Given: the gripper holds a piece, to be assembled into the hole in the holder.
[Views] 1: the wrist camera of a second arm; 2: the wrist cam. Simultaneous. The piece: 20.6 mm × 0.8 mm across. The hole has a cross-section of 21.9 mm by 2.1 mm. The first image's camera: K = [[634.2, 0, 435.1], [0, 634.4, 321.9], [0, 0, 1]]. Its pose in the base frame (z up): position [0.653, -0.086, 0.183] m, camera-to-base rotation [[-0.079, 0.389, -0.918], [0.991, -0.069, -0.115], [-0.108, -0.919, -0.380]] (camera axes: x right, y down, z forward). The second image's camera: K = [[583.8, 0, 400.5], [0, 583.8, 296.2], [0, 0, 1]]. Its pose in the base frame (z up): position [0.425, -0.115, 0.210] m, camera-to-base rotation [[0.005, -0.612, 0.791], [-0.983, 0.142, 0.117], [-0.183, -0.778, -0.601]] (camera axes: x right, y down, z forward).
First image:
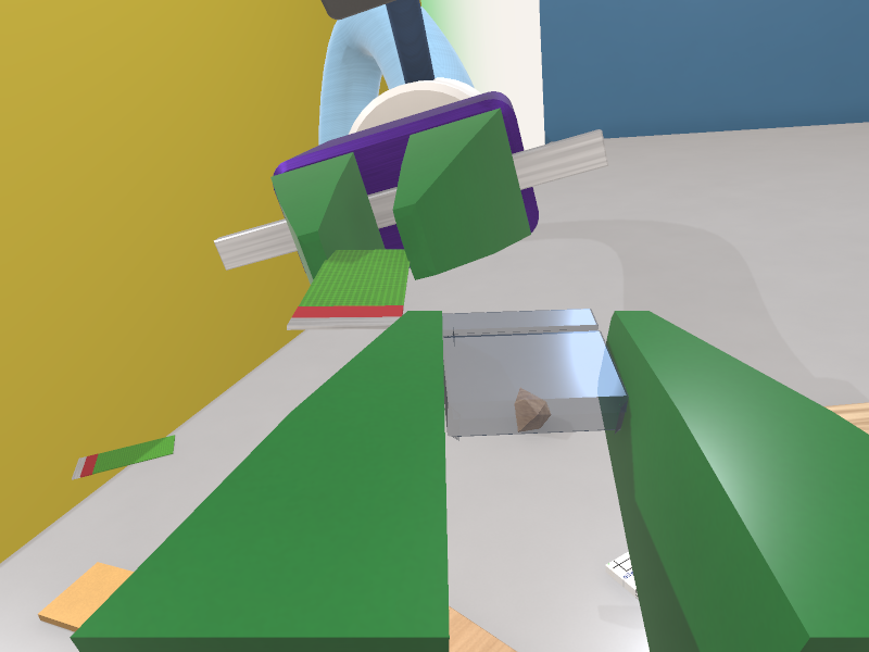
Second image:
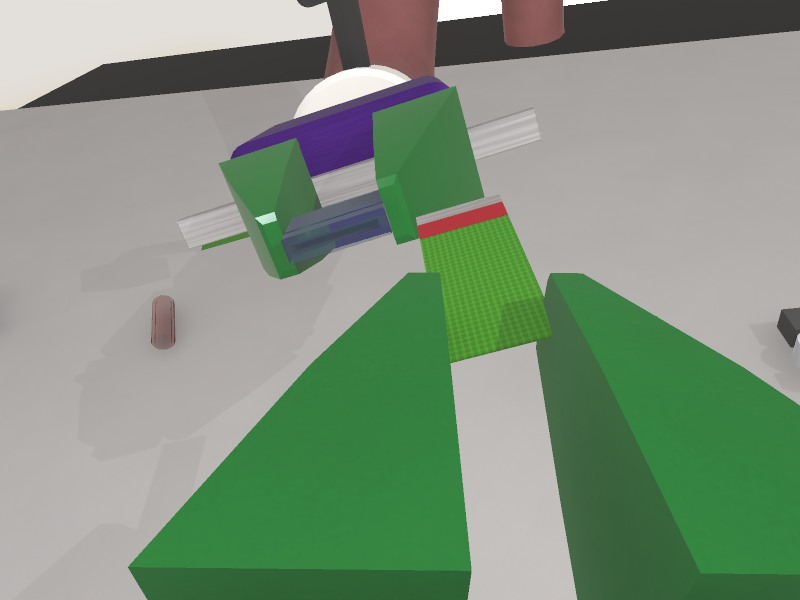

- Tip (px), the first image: [343, 327]
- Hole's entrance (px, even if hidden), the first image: [514, 325]
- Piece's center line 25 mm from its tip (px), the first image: [359, 283]
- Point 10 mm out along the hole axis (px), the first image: [505, 294]
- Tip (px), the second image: [457, 206]
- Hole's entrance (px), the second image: [336, 237]
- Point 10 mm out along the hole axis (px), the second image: [334, 249]
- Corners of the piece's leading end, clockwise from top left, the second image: [416, 217], [498, 193], [498, 196], [417, 219]
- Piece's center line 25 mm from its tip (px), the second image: [475, 264]
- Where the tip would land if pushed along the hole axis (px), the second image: [455, 204]
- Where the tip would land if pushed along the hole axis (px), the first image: [342, 337]

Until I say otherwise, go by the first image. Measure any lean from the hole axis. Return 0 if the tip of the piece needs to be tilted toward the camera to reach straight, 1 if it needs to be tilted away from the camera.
1

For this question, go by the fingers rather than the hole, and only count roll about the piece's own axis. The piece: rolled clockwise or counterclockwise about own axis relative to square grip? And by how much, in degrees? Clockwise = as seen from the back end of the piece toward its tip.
15.8° counterclockwise

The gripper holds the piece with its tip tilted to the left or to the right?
The tip is tilted to the left.

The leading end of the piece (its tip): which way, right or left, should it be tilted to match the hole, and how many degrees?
Right, 2.5°

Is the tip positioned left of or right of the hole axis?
Left

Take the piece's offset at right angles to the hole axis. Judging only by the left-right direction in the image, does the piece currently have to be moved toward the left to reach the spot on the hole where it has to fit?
No

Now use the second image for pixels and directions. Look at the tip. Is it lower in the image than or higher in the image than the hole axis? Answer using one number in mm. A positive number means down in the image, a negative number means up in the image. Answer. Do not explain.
-7.9

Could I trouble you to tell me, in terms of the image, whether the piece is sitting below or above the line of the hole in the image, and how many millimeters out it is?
Above, 7.9 mm

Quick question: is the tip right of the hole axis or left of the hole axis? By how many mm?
29.4 mm right

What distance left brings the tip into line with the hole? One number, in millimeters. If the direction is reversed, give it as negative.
29.4
